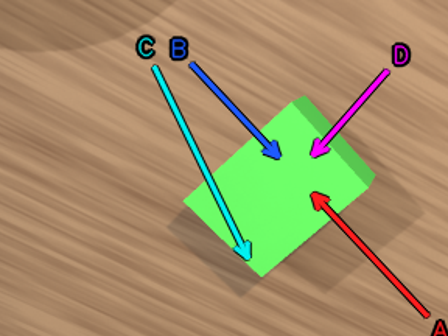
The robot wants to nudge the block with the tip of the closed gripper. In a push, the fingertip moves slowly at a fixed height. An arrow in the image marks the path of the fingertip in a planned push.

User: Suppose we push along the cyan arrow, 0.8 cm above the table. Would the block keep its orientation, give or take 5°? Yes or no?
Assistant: No
